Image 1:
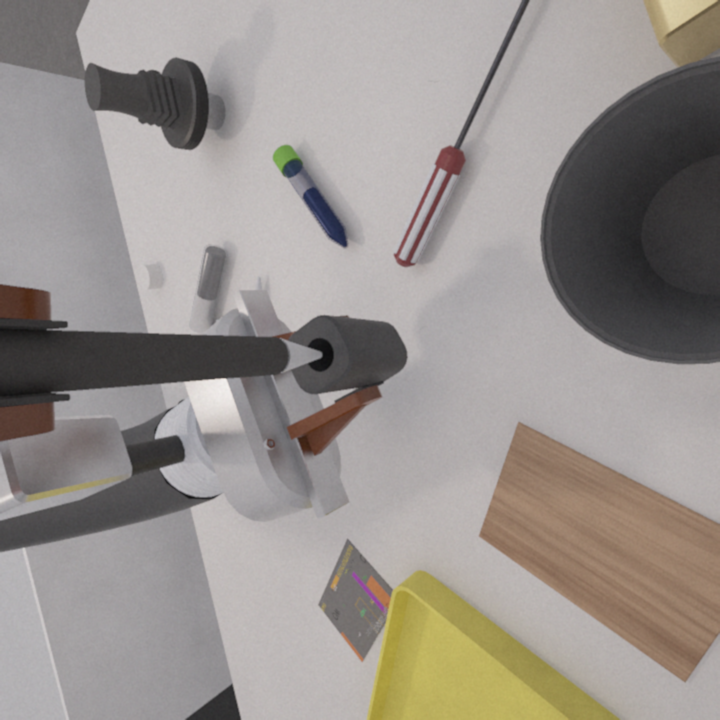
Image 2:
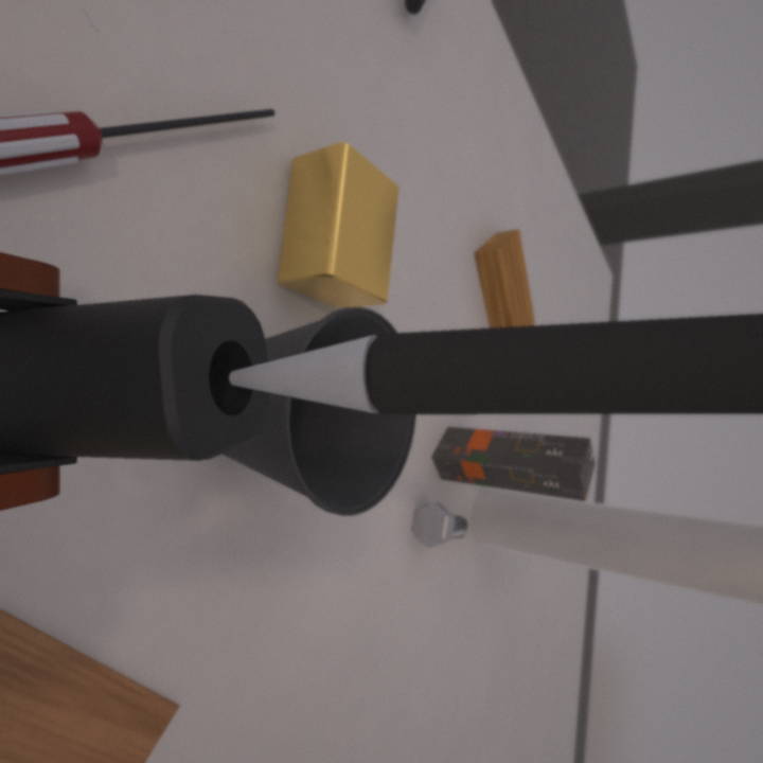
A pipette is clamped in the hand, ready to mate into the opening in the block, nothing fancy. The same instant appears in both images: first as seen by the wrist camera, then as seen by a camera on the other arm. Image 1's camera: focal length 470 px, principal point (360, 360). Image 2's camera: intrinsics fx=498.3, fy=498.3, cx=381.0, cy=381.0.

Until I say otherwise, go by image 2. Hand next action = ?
It's lined up and straight, so slide it straight in.
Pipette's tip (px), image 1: (319, 354)
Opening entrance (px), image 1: (319, 354)
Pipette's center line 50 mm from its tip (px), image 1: (200, 357)
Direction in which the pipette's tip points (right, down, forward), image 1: [0.48, -0.02, 0.87]
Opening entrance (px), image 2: (232, 378)
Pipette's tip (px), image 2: (233, 378)
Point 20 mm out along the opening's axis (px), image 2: (358, 374)
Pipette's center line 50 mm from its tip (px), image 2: (596, 368)
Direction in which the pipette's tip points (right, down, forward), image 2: [-0.95, 0.02, 0.31]
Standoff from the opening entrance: 0.2 mm
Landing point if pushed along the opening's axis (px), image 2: (232, 378)
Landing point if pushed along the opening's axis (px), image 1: (319, 354)
